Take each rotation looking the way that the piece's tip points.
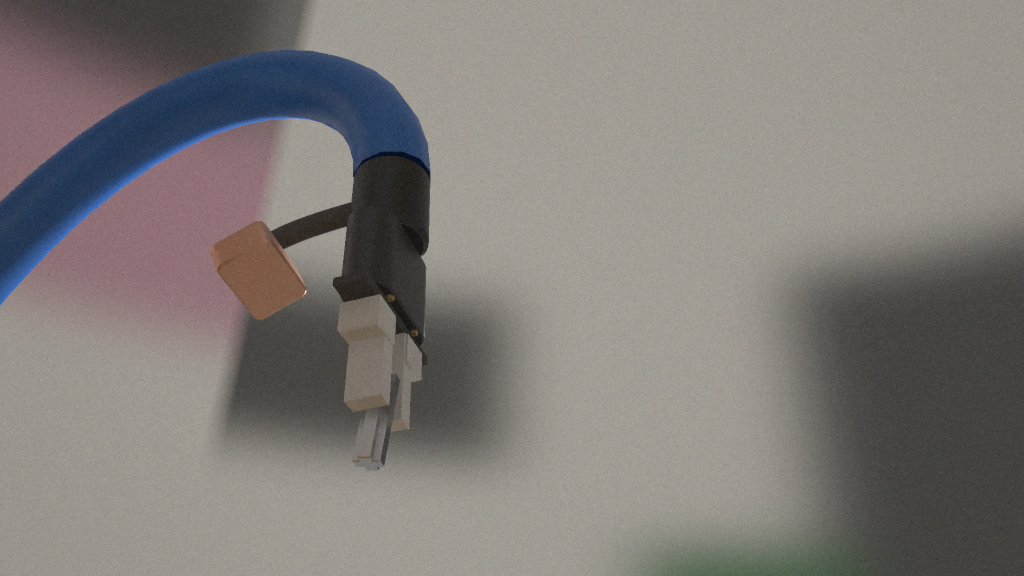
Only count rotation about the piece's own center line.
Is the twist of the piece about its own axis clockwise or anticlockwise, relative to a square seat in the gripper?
anticlockwise
